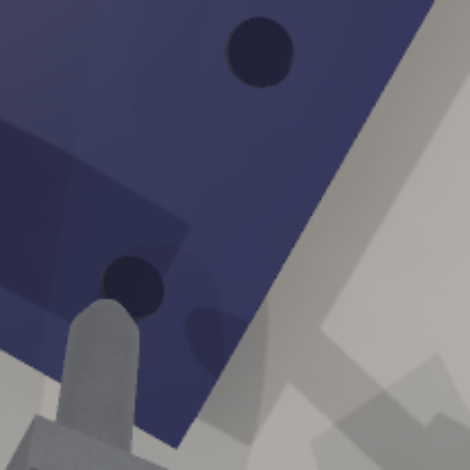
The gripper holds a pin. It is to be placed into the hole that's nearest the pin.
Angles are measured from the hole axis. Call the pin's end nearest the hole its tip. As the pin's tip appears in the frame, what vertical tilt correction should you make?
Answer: Tip tilted down
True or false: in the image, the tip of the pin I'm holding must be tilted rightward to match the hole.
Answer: True
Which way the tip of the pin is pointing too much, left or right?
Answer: It points too much to the left.
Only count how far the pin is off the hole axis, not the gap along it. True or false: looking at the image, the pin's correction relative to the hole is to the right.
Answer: False
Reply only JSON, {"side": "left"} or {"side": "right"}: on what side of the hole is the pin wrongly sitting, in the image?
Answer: {"side": "right"}
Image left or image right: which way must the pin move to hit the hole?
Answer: Image left
